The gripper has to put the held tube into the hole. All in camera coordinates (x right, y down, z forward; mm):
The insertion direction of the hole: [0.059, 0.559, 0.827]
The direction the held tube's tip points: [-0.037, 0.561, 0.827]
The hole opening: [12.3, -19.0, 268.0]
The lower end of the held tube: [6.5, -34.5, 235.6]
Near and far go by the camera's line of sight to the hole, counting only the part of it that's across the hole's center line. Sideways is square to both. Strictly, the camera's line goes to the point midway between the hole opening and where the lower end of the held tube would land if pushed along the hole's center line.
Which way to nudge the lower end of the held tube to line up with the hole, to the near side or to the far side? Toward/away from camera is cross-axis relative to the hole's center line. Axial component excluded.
far side
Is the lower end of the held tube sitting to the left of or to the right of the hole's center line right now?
left
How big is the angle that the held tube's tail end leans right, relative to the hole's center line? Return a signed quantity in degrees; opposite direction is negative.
+6
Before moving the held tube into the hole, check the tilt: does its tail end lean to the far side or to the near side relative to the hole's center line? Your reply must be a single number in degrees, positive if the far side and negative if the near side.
0
